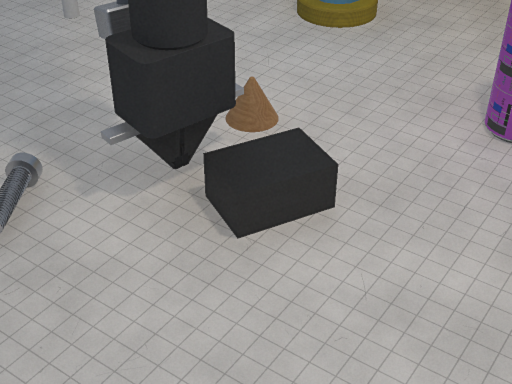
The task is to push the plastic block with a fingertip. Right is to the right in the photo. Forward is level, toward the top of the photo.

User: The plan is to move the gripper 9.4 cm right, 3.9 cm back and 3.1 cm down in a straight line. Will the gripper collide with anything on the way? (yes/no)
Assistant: yes
